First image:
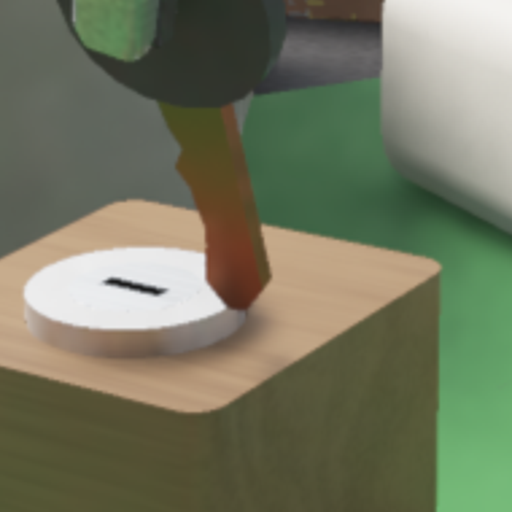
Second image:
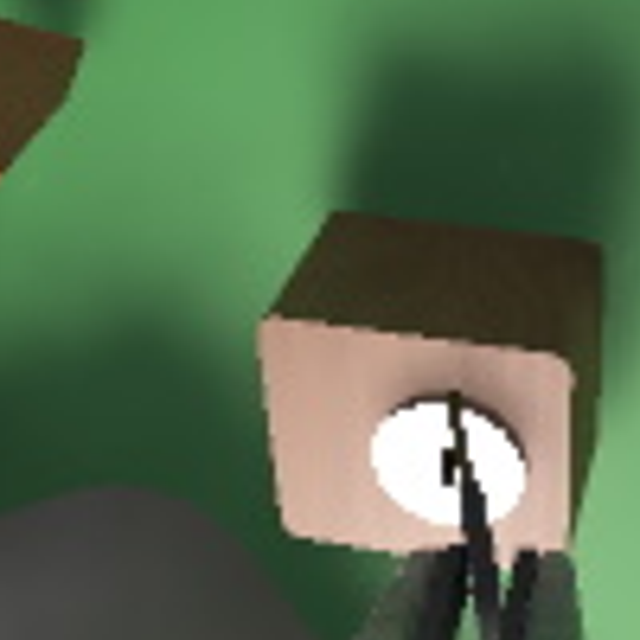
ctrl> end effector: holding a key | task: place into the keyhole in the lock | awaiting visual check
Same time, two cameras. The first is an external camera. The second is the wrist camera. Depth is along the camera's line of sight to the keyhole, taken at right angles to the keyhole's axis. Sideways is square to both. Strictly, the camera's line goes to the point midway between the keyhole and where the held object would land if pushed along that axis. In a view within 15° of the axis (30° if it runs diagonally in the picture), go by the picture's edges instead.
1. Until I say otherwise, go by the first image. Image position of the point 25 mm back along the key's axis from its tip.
(188, 85)

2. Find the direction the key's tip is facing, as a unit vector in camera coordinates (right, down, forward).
[0.23, 0.71, 0.66]

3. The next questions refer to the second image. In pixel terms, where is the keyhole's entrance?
(447, 467)

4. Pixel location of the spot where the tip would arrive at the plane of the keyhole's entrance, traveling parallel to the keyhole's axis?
(454, 393)

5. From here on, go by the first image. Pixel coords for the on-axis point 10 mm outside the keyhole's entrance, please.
(130, 189)

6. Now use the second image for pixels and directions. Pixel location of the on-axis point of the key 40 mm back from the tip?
(489, 609)

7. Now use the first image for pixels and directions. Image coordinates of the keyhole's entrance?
(134, 287)

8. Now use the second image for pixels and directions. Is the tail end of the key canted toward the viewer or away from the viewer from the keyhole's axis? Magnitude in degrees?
Toward, 8°

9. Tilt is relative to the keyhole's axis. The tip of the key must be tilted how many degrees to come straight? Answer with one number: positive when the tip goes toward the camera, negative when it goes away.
+8°

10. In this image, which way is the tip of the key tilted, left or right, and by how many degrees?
Left, 18 degrees

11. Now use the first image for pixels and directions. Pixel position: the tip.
(240, 303)

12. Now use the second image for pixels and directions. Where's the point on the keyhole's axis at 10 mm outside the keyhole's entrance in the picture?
(430, 514)

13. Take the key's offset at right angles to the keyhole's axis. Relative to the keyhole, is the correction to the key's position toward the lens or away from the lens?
Away from the lens

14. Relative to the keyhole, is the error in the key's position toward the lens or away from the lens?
Toward the lens

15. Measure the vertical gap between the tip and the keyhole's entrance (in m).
0.0014 m

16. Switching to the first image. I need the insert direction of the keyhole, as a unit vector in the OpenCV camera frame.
[0.05, 0.90, 0.44]

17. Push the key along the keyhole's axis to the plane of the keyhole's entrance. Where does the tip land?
(241, 317)

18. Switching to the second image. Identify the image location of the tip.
(452, 399)

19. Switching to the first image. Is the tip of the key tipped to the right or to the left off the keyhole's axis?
Right

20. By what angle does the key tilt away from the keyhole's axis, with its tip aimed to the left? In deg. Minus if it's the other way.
-10
